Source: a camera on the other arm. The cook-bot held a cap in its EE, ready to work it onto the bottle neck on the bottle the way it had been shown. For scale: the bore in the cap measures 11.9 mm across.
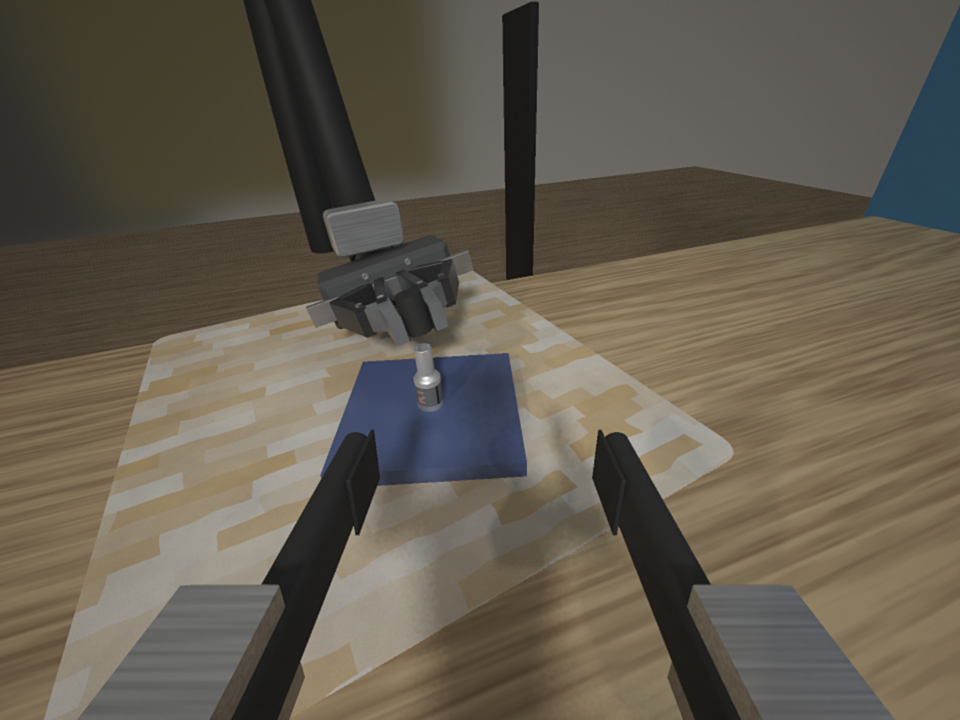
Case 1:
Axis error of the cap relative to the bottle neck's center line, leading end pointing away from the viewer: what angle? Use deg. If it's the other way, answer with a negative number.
-5
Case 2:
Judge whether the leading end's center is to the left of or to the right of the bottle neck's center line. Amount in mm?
0.3 mm right
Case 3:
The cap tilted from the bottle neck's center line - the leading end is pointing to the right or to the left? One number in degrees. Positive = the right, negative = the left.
11
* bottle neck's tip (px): (422, 347)
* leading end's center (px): (420, 330)
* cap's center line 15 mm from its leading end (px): (412, 309)
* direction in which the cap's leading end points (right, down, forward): [0.24, 0.83, 0.50]
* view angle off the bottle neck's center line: 59°
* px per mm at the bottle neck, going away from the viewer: 0.8
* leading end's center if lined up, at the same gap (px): (420, 332)
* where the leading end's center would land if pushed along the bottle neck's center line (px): (422, 345)
